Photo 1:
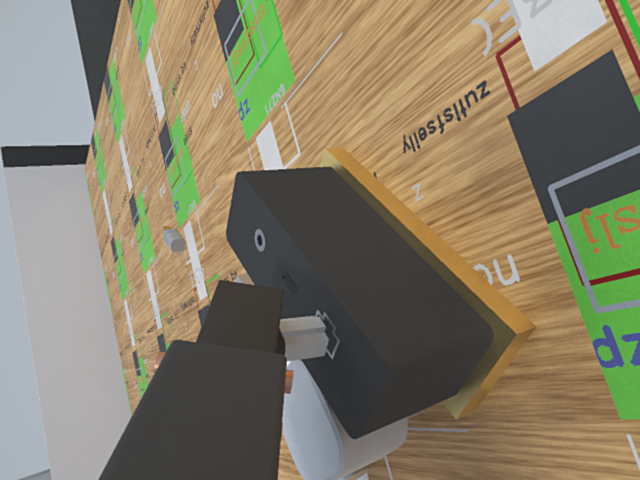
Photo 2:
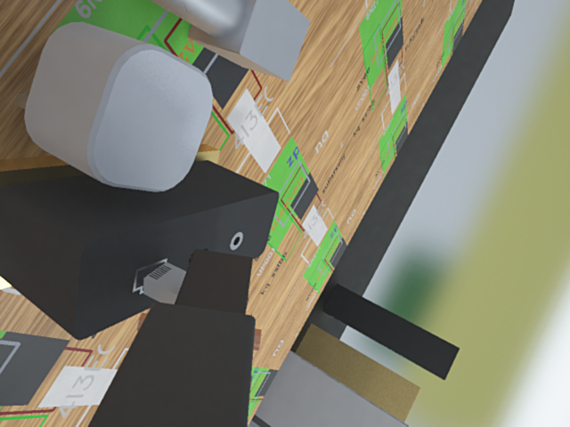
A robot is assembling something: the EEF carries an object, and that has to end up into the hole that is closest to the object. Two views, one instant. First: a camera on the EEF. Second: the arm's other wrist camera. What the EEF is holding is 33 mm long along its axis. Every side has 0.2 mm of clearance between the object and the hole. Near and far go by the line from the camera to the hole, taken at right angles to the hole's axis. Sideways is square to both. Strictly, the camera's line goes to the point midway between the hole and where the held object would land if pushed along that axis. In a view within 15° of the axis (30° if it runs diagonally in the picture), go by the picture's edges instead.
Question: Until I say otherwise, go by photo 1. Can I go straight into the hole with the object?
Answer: No. Swing the object's rear end 7° down in the image and 5° towards the camera, pivoting on its tip. Twist it 8° clockwise, as seen from its rear end. Then slide it straight in.
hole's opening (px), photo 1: [324, 334]
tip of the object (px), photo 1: [319, 335]
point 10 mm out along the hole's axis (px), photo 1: [298, 341]
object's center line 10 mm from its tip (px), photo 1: [290, 339]
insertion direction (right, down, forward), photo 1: [0.83, -0.13, 0.54]
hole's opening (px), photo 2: [150, 274]
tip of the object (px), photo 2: [154, 277]
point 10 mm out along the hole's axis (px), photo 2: [170, 288]
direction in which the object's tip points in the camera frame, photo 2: [-0.89, -0.36, 0.28]
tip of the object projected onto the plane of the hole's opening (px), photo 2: [150, 274]
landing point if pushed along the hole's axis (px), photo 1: [324, 333]
